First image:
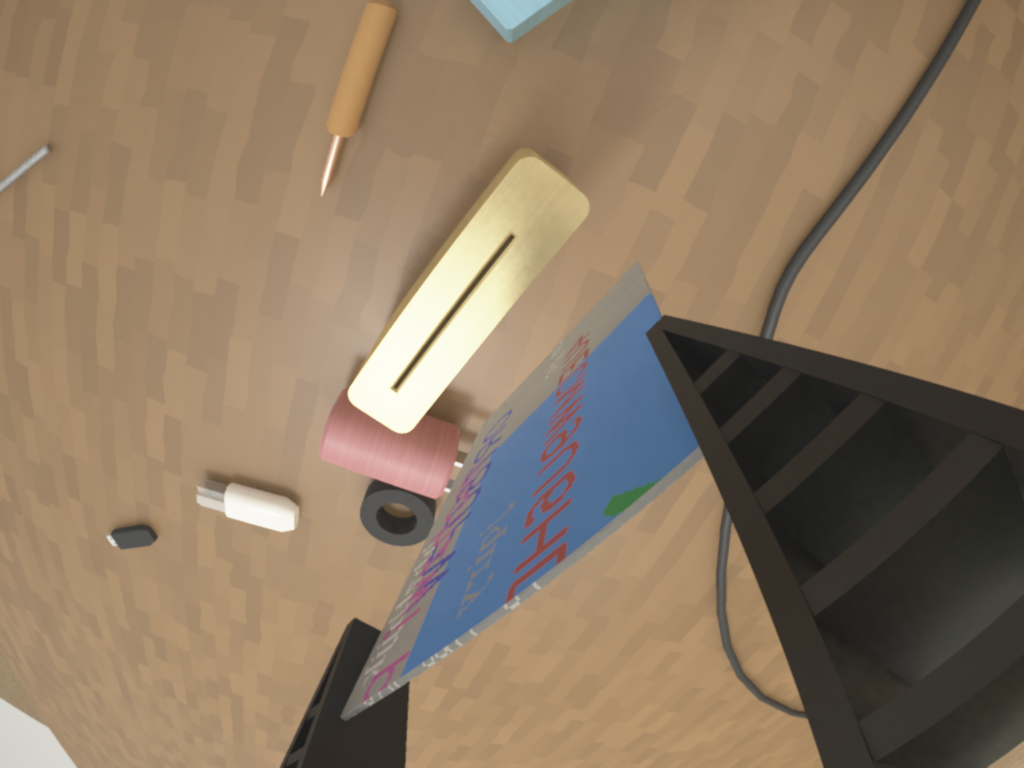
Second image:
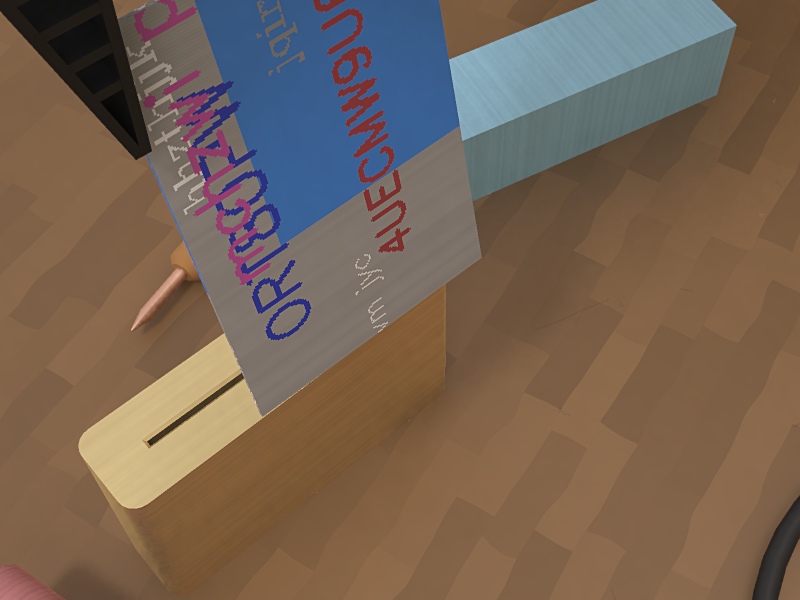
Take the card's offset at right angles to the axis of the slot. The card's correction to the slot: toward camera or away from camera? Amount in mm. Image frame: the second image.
Away from camera, 10 mm.
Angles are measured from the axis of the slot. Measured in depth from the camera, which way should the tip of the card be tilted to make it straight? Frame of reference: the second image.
Away from the camera
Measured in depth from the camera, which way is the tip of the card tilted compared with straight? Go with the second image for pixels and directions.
Toward the camera
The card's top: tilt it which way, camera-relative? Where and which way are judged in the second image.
Toward the camera.
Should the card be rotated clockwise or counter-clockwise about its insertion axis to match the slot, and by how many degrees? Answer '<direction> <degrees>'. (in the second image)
counter-clockwise 2
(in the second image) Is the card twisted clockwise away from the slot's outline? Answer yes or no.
Yes
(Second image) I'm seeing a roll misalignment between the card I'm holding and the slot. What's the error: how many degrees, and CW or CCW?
2° CW
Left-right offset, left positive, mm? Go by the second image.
-25 mm
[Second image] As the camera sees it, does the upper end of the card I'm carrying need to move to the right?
Yes
